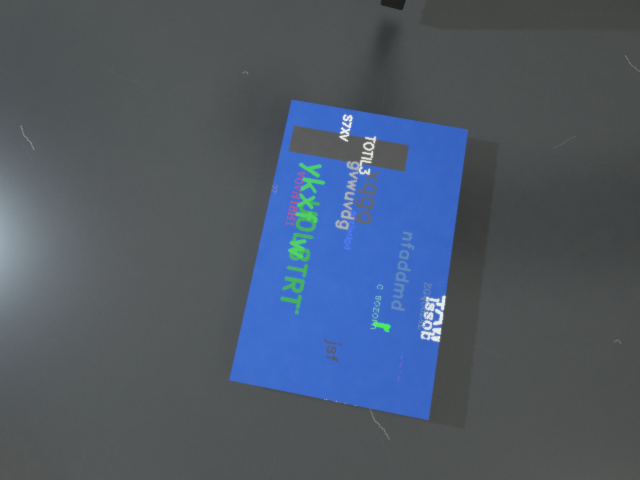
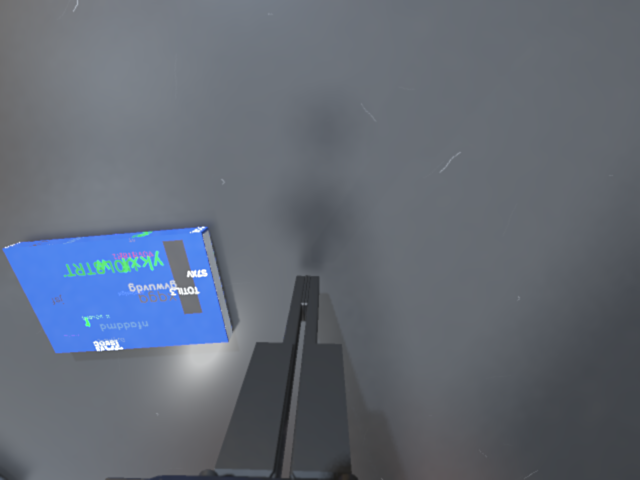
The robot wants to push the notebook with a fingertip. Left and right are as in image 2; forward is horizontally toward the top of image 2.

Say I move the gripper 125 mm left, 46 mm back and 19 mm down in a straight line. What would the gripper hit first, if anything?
The notebook
